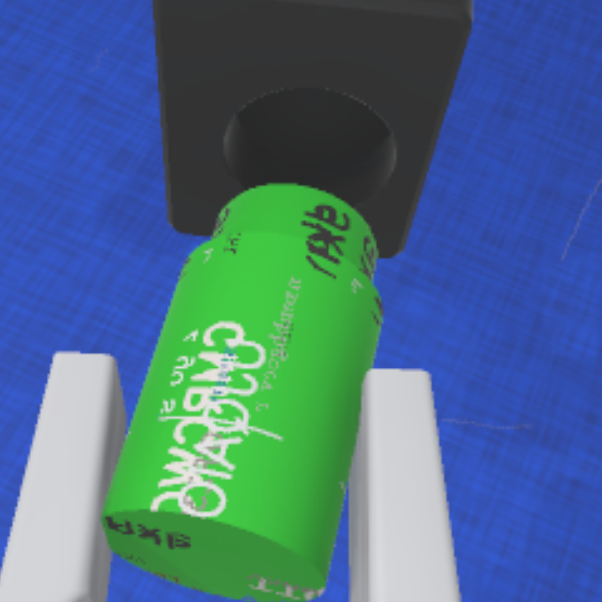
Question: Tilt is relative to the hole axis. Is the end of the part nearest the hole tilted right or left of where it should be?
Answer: right

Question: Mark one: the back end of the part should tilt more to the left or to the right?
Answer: right

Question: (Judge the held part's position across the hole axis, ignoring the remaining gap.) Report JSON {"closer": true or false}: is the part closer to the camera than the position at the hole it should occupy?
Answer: {"closer": true}

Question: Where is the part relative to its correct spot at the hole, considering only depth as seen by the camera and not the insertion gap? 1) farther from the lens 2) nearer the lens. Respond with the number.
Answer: 2

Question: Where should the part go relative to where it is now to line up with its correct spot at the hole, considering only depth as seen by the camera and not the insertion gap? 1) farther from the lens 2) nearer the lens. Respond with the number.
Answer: 1
